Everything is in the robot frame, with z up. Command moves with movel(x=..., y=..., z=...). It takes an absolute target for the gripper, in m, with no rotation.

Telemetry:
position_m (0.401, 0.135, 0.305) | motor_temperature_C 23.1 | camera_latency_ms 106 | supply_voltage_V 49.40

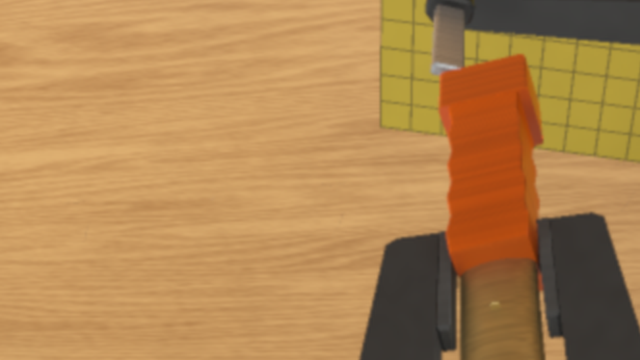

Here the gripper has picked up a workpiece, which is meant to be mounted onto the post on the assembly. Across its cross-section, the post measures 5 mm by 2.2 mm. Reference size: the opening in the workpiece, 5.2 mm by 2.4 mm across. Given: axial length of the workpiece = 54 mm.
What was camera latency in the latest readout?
106 ms
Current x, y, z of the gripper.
(0.401, 0.135, 0.305)
